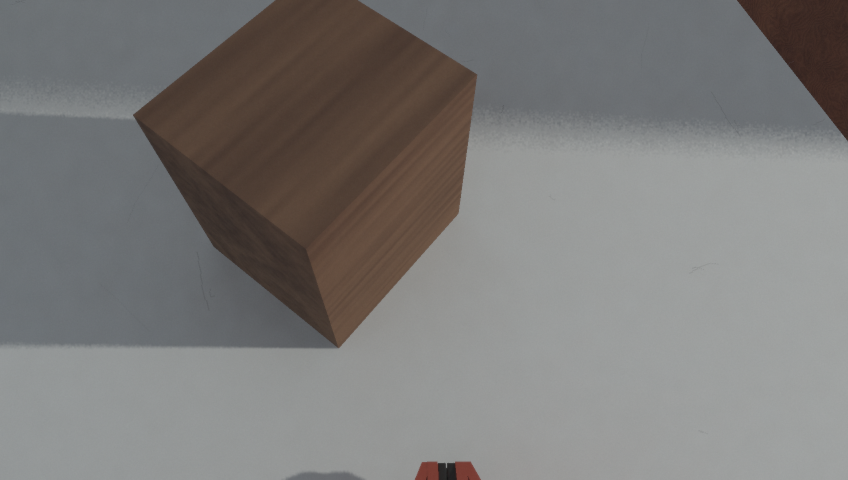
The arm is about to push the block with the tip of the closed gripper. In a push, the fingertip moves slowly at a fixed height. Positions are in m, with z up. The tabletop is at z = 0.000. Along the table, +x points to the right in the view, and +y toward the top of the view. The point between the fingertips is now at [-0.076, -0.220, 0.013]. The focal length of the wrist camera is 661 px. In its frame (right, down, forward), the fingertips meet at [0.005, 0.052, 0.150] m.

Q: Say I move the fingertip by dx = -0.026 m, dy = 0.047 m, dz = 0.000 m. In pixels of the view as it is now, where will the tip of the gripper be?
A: [340, 280]

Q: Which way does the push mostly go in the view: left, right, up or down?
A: up

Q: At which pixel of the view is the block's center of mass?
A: [326, 173]

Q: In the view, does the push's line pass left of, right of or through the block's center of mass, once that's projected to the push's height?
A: Left of it

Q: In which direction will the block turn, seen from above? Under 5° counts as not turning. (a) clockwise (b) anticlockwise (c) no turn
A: a

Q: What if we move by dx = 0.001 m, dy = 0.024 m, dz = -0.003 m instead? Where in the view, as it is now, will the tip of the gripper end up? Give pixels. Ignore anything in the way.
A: [448, 369]

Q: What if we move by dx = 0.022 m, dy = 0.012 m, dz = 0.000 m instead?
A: [538, 416]
